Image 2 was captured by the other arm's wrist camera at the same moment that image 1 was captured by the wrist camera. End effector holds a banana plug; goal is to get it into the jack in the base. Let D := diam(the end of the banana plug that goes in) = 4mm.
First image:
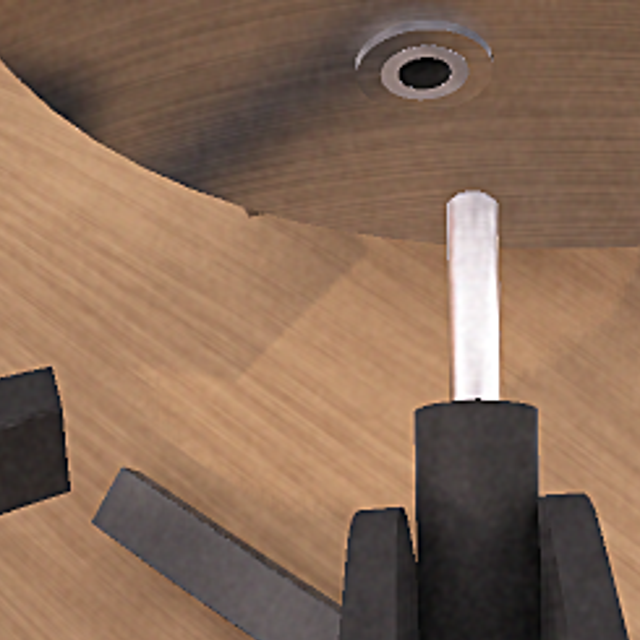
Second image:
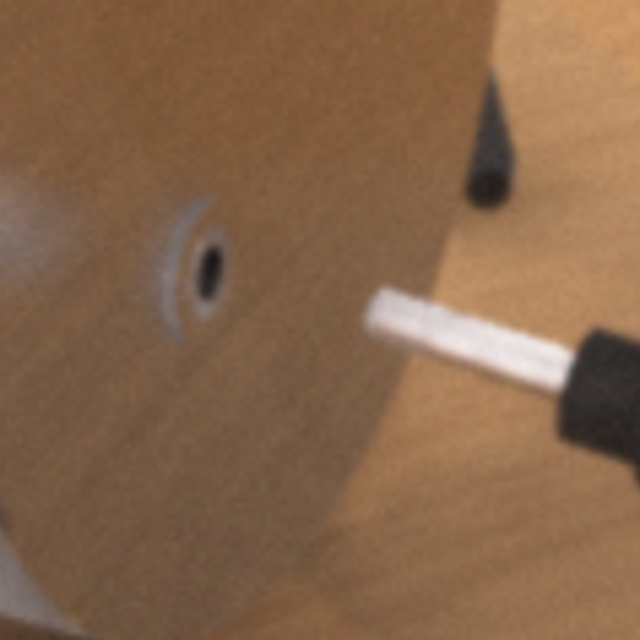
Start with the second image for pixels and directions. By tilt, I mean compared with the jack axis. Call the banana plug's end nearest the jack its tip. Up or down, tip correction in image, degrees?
Down 5.4°
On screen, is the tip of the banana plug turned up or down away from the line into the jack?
up
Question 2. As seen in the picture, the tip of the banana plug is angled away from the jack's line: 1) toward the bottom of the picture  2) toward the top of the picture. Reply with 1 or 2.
2
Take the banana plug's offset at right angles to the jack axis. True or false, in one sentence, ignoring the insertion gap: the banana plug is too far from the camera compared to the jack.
True, it is too far from the camera.
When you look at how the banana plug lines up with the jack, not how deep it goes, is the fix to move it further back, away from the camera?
No
